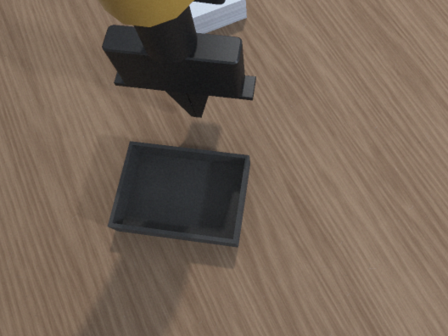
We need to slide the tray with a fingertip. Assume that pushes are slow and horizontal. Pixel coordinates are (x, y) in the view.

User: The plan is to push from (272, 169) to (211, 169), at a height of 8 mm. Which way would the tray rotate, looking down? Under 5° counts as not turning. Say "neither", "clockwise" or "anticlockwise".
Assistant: anticlockwise
